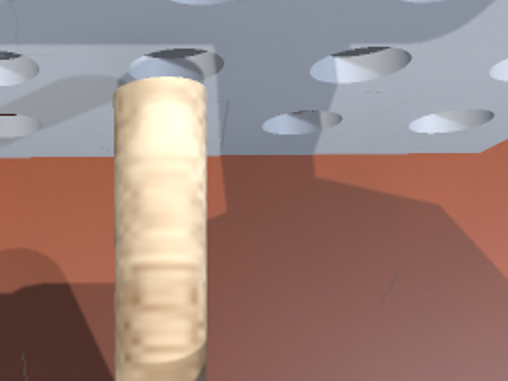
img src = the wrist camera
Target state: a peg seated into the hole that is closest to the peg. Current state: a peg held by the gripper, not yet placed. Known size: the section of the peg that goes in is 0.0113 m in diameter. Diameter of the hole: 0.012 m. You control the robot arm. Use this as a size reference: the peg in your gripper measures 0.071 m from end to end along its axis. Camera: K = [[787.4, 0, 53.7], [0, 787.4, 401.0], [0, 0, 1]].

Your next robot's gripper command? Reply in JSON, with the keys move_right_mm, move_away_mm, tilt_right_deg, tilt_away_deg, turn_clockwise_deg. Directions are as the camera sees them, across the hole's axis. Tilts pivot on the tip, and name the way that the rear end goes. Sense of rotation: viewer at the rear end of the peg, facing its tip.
{"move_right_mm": 2.1, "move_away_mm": 3.1, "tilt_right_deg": 0, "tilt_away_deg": 0, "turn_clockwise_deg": 0}
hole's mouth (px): (175, 67)
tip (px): (159, 93)
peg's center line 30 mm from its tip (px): (160, 338)
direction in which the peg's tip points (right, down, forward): [-0.01, -1.00, -0.04]
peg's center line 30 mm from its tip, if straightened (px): (160, 338)
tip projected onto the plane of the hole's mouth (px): (159, 59)
